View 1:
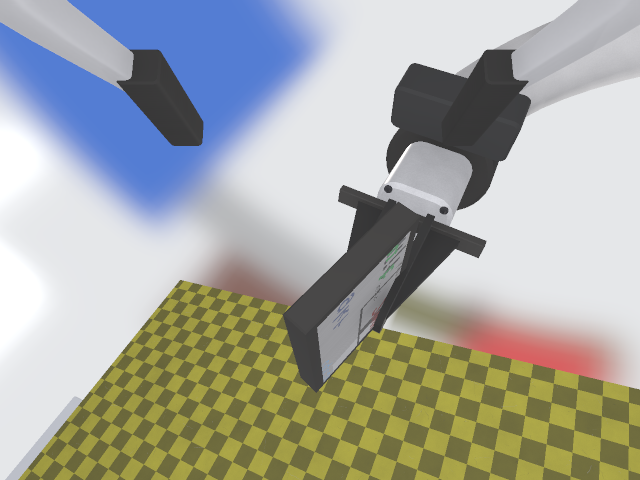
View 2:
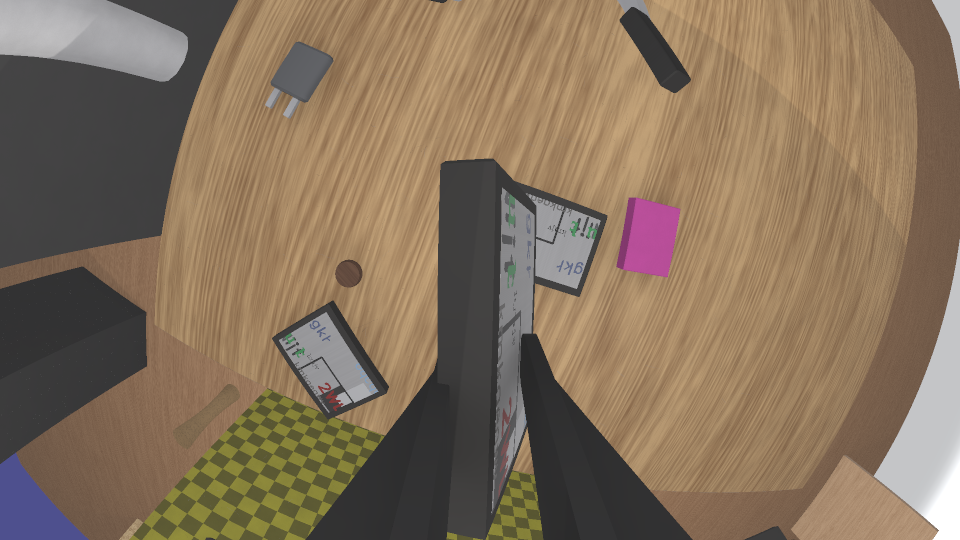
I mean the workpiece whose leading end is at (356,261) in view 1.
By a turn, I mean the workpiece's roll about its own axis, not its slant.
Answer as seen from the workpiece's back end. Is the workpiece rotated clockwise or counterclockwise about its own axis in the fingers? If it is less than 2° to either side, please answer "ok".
counterclockwise

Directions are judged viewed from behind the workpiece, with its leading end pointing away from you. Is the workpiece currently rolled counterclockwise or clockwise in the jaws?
counterclockwise

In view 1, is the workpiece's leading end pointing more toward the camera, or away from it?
toward

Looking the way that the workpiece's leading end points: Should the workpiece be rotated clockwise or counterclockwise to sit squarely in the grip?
clockwise
